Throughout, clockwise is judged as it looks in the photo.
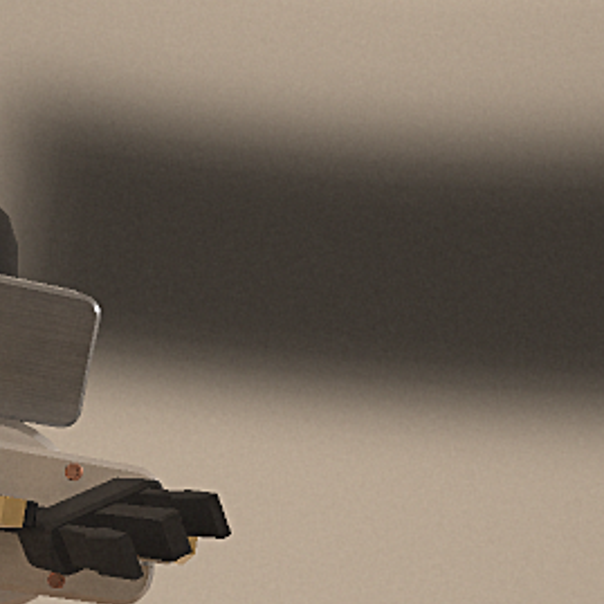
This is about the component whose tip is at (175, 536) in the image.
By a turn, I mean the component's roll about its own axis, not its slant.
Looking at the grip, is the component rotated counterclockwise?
yes
